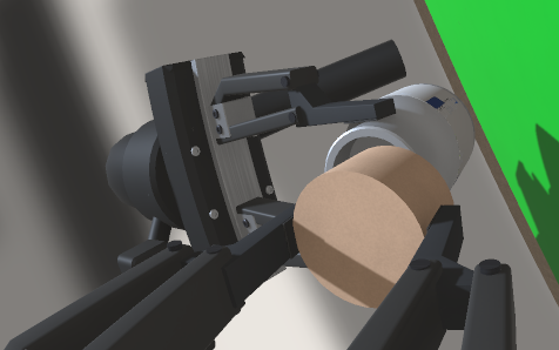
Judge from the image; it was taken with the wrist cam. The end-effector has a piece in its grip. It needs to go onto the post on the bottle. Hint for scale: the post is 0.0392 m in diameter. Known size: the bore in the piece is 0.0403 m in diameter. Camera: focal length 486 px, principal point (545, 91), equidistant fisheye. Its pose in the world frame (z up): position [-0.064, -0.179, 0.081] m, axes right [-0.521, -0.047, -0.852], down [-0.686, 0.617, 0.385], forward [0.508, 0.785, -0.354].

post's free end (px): (372, 180)
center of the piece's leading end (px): (394, 207)
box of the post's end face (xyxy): [326, 128, 422, 228]
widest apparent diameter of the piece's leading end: 128 px
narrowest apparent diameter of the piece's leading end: 106 px
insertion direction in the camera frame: [0.01, -0.13, 0.99]
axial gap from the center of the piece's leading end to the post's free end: 7.4 mm
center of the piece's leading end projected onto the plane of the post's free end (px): (400, 200)
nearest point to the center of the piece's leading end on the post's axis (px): (365, 186)
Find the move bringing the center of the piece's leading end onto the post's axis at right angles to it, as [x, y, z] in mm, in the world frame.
[9.6, -4.5, 6.1]
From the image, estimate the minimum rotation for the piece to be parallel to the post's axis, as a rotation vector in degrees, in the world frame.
[3, -3, -1]
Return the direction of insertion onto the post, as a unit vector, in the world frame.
[0.59, 0.69, -0.41]
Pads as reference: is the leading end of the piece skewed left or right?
right
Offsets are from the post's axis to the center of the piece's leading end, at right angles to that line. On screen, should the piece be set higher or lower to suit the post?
higher
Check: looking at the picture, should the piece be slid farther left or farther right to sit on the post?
Farther left
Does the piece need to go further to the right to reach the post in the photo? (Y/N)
N
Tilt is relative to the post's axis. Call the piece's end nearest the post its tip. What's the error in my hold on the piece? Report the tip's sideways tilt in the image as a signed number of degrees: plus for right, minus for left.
5°
